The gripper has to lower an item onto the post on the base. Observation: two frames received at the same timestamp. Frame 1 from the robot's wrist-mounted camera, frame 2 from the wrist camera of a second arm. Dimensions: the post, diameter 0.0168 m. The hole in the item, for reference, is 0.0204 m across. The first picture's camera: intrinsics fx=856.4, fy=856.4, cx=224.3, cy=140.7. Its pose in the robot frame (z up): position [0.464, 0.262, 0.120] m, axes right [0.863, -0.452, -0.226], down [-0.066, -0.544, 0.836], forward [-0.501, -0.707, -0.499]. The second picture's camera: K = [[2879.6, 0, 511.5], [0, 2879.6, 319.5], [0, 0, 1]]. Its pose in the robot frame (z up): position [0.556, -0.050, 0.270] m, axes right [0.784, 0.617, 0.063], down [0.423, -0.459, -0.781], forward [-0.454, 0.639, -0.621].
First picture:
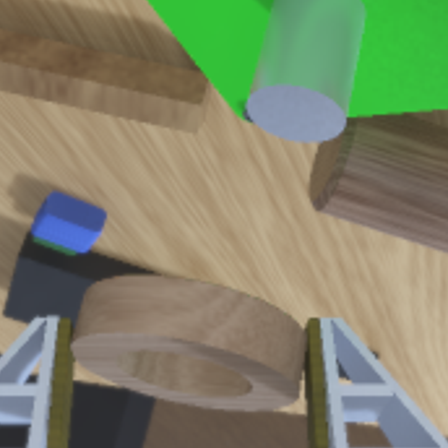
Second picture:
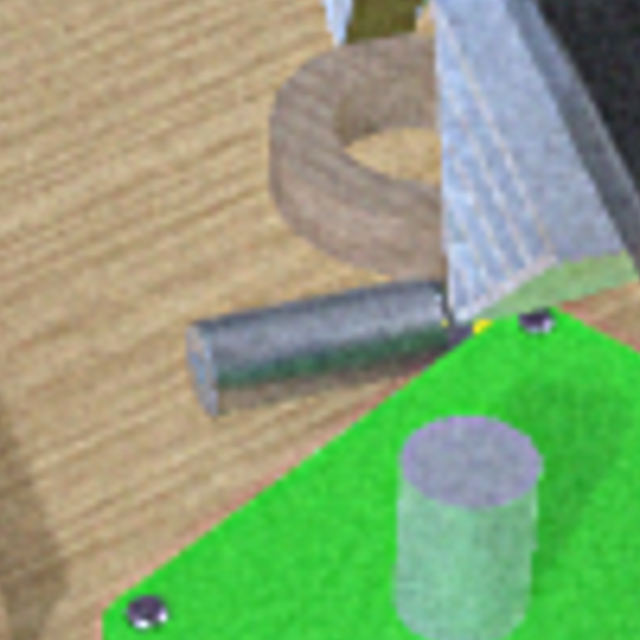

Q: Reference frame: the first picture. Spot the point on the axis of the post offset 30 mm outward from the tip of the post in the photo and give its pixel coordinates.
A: [258, 280]
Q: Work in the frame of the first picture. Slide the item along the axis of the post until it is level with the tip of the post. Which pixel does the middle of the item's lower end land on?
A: [246, 121]
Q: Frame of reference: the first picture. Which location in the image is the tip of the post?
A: [295, 115]
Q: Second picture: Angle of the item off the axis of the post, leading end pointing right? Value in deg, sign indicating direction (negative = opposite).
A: -1
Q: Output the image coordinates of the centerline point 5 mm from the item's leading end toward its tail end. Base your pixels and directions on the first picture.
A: [188, 352]
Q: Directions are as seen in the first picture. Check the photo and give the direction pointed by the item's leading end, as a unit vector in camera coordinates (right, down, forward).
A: [0.18, -0.84, 0.50]
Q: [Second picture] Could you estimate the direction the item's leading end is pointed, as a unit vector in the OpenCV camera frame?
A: [-0.08, 0.75, 0.65]
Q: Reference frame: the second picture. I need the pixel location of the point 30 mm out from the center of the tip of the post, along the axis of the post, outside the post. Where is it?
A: [484, 262]
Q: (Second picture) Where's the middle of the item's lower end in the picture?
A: [419, 183]
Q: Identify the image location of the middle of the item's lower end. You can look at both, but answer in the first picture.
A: [195, 320]
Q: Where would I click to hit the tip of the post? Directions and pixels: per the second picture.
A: [470, 461]
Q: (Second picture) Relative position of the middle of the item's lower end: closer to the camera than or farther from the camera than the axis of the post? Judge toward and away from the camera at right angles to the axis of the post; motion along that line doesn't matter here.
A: Farther
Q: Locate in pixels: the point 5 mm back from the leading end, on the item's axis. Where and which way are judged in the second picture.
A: [421, 148]
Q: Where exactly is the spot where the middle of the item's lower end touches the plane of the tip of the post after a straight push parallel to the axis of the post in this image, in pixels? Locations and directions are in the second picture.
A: [406, 428]
